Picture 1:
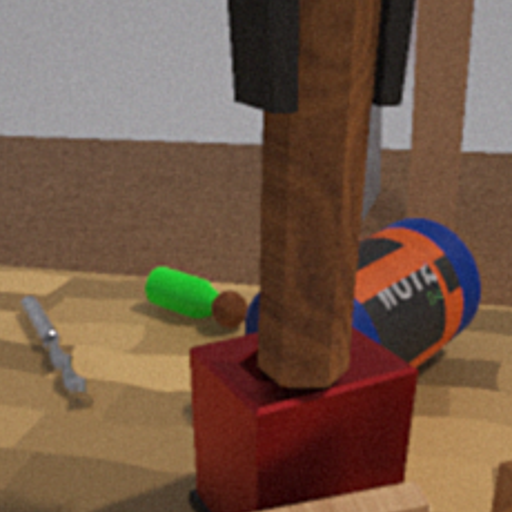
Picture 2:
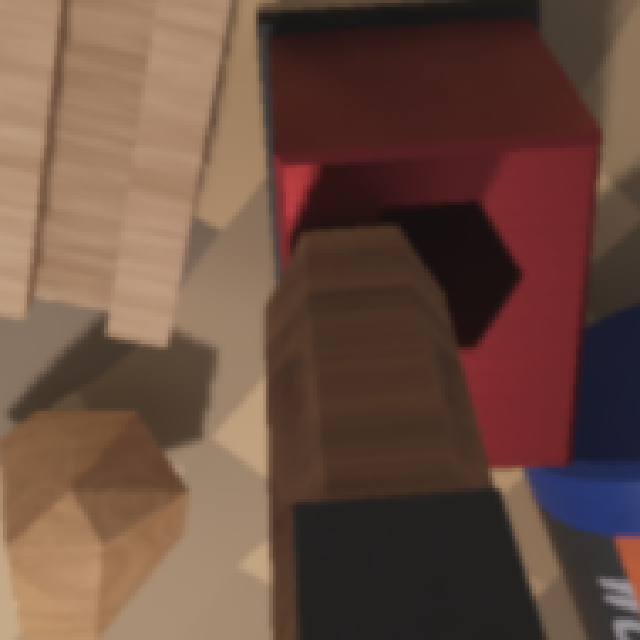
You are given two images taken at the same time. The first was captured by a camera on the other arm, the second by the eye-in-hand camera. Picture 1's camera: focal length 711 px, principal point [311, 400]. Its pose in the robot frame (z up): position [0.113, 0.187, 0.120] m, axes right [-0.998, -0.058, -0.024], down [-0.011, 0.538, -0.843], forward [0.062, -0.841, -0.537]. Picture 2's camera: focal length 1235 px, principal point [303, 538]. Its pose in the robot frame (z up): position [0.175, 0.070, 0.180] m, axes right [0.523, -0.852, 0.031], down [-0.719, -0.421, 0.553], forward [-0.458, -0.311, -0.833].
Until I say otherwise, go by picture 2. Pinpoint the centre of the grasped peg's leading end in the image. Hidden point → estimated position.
[353, 298]
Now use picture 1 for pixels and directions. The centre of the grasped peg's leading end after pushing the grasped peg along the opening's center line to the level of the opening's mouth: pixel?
[302, 378]
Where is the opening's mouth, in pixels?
[282, 362]
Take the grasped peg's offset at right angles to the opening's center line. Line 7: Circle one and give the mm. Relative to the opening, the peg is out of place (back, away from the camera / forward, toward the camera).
Forward, toward the camera, 8.8 mm
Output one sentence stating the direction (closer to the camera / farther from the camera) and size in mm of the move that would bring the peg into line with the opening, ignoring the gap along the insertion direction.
Move it 8.8 mm farther from the camera.
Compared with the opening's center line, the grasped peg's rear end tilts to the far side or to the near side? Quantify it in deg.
1° to the far side
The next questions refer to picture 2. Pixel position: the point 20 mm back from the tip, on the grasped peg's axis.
[364, 378]
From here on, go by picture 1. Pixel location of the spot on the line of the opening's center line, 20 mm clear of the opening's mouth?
[283, 294]
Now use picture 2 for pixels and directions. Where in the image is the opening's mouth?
[430, 281]
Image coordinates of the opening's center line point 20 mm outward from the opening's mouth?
[449, 356]
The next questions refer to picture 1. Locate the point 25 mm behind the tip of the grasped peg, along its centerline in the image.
[308, 278]
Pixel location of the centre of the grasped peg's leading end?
[303, 369]
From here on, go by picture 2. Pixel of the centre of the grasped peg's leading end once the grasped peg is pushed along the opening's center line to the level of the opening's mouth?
[352, 289]
